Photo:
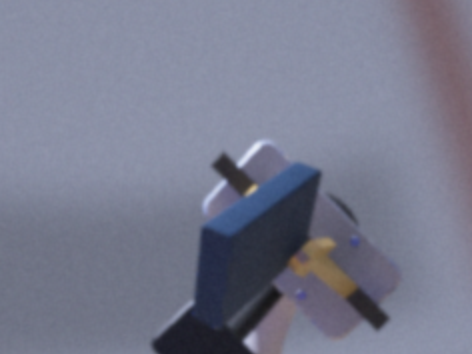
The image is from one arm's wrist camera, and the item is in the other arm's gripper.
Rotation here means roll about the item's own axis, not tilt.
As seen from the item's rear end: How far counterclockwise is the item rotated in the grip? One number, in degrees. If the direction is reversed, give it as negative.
-26

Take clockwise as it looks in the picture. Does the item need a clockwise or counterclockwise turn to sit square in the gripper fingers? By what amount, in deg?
26° clockwise

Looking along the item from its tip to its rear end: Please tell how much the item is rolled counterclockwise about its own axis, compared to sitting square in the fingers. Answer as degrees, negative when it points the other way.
26
